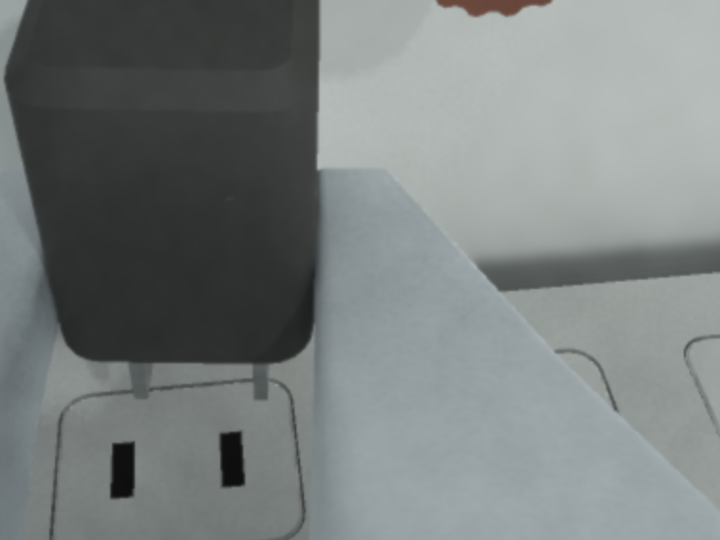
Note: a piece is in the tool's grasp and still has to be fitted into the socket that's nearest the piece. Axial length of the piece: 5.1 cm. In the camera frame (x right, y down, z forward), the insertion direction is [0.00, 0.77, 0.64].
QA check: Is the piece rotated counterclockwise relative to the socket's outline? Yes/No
No

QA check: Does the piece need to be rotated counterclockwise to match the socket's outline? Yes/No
Yes

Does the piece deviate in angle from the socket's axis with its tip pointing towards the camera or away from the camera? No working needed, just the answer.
away

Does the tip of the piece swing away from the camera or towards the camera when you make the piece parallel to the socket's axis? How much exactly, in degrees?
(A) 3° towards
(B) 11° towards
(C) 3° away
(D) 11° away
A

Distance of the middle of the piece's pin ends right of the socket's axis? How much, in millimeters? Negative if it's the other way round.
4.1

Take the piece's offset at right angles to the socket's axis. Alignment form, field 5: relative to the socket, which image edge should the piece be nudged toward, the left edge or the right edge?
Left edge

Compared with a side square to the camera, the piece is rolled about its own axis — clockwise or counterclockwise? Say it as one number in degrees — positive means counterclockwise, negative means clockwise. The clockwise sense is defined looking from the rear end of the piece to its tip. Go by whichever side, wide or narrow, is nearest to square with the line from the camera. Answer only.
-9

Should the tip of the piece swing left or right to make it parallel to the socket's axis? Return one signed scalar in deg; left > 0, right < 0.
-1

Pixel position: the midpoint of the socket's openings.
(177, 464)

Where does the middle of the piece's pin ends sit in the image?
(203, 376)

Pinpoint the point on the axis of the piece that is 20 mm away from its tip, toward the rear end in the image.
(192, 256)

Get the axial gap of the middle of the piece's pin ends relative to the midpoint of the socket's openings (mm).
15.6

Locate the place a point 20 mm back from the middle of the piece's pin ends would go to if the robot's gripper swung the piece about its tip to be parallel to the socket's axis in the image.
(189, 247)

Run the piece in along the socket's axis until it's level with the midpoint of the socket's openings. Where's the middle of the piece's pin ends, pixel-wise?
(213, 460)
